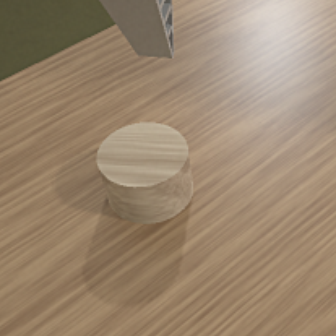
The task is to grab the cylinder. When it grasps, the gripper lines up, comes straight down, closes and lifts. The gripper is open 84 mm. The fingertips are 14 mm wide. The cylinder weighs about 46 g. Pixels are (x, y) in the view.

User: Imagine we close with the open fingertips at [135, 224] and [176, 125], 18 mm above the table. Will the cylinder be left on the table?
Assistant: No.
